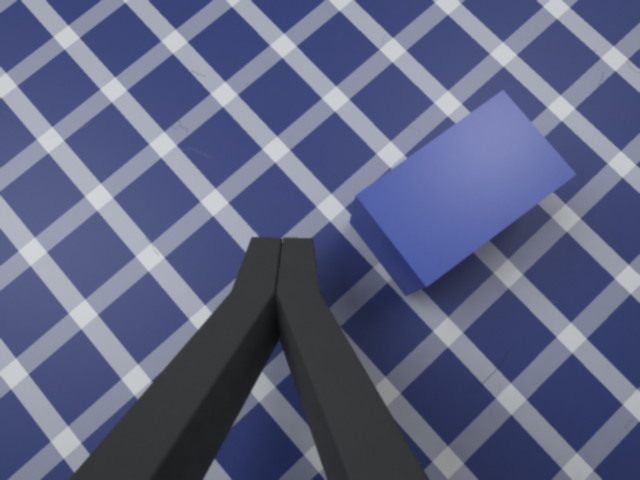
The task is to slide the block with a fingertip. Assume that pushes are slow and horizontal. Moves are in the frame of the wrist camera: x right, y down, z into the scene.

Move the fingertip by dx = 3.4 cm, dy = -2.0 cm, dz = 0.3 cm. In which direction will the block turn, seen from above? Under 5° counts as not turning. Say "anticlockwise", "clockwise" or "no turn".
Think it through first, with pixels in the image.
The push goes from (283, 263) to (422, 181).
In the image, it goes mostly right.
The center of mass is at (450, 201).
The push's line passes above the center of mass.
Pushing right, above the center of mass, turns it clockwise.
Answer: clockwise
